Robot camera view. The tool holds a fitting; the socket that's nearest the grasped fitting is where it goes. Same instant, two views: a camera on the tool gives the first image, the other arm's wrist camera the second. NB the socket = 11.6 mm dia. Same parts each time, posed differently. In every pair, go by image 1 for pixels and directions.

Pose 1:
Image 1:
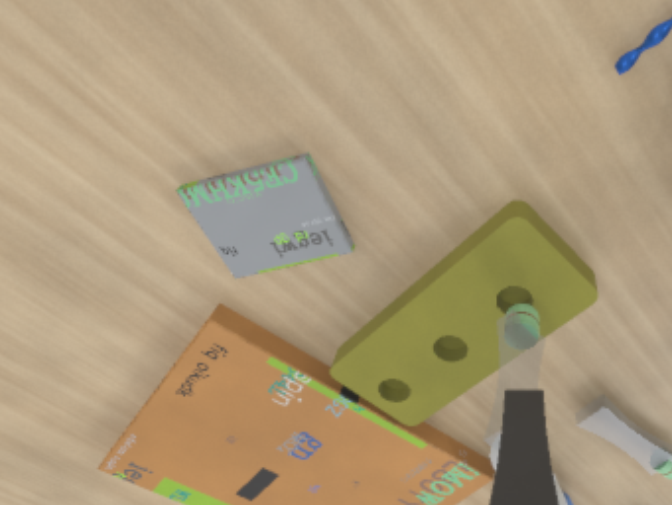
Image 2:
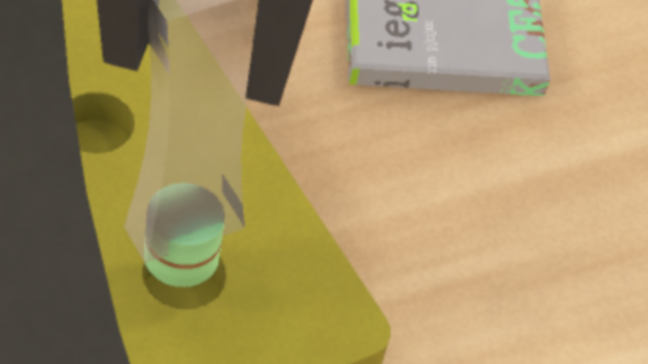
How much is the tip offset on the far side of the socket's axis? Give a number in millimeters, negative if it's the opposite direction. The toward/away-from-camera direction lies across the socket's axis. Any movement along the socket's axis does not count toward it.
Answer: 0.2
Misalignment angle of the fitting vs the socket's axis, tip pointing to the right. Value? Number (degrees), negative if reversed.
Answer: 2.0
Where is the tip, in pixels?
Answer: [522, 316]

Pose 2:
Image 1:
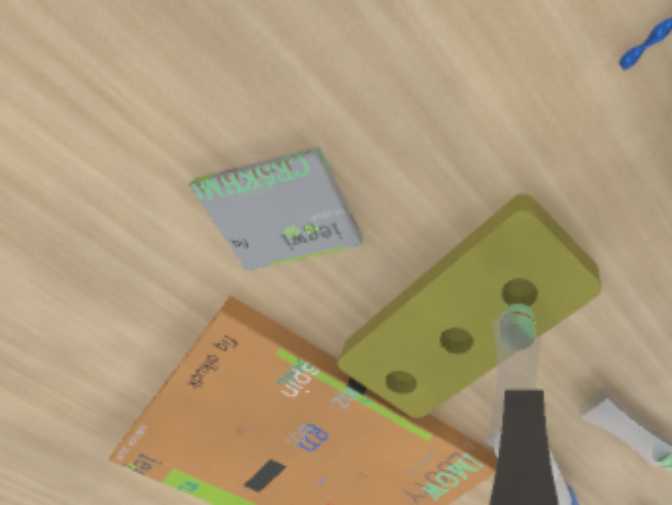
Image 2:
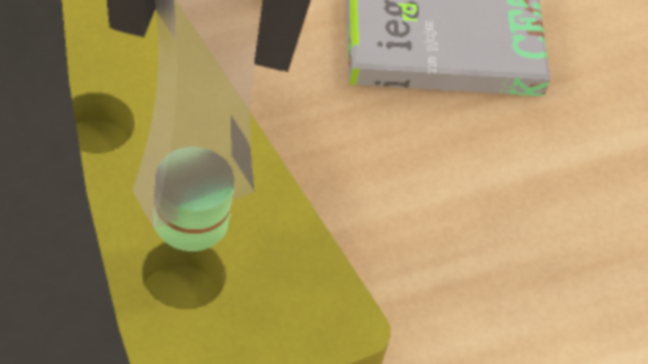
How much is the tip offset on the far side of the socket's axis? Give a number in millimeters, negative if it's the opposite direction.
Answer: 0.0
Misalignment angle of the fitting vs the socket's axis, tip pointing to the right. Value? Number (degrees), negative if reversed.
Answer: -0.2
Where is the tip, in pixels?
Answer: [517, 316]

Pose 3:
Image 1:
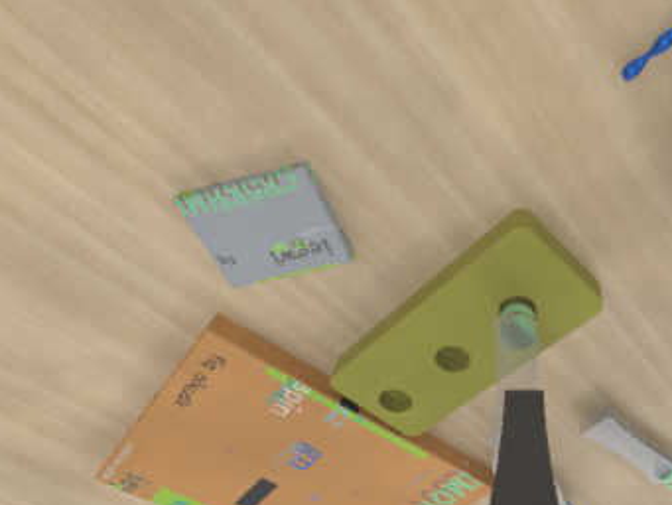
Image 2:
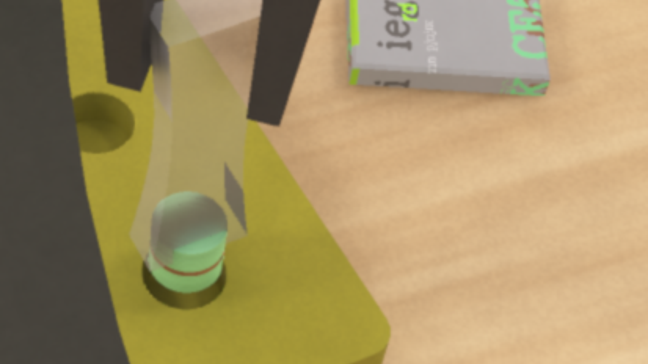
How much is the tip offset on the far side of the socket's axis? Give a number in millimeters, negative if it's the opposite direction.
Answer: 0.0
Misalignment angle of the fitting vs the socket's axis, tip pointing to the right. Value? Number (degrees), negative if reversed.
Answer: 0.0
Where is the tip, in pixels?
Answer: [517, 316]

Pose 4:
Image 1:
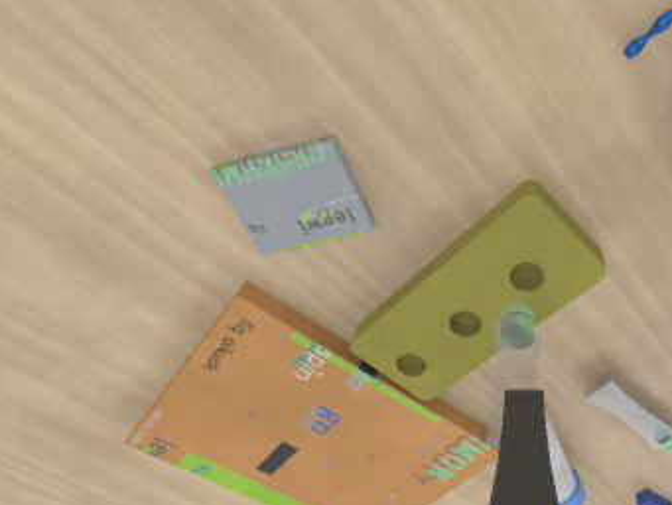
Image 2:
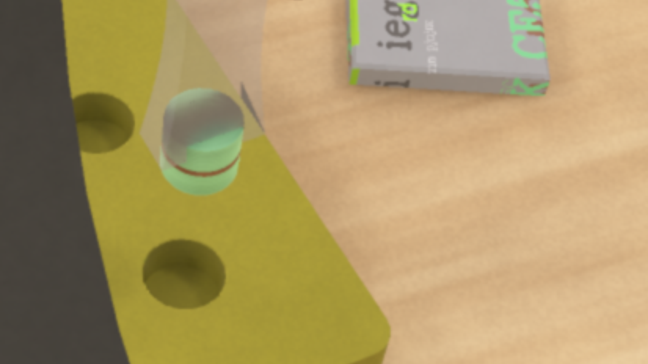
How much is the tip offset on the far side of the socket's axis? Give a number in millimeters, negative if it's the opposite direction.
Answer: 0.2
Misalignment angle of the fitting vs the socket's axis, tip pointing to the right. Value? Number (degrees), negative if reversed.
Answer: 0.0
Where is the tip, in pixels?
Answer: [517, 316]

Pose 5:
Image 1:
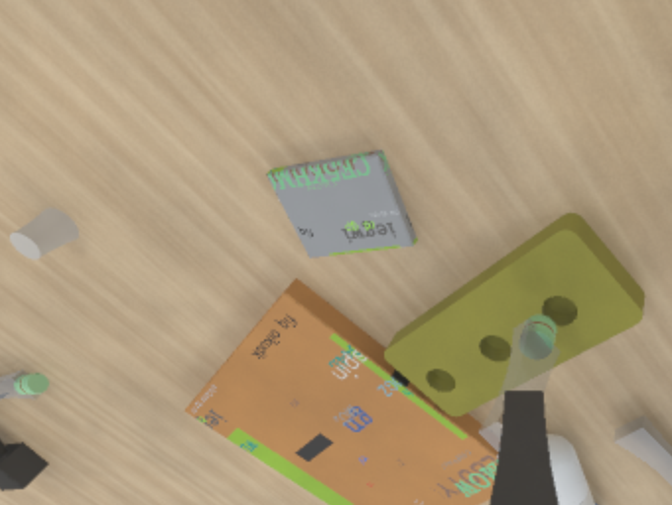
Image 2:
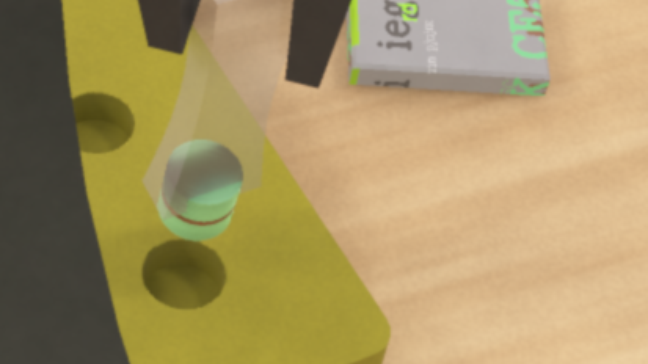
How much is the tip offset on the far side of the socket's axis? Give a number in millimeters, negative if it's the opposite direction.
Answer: 1.2
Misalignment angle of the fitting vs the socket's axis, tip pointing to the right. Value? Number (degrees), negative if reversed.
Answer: -1.3
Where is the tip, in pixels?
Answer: [540, 328]

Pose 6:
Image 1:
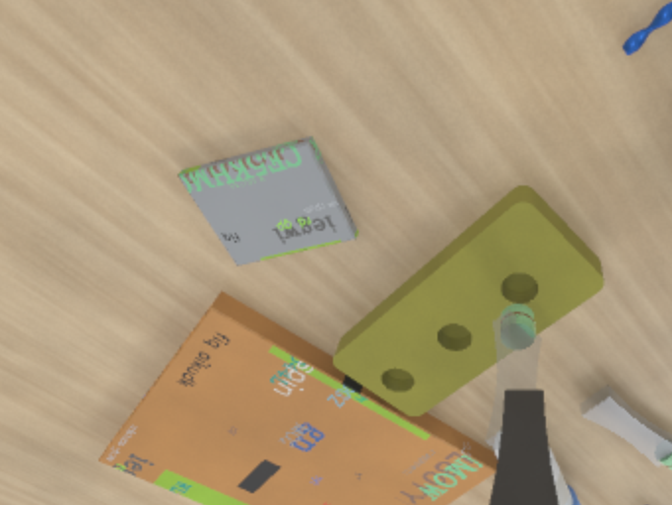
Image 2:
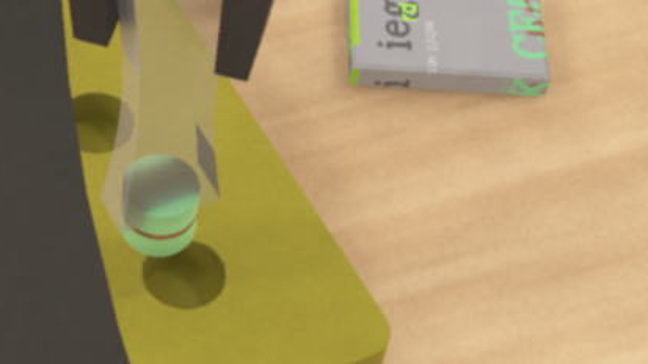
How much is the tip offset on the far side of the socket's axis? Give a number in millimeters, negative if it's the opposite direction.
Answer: 4.4
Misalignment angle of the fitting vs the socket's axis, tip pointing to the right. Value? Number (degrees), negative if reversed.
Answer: 0.0
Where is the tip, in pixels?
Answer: [517, 316]
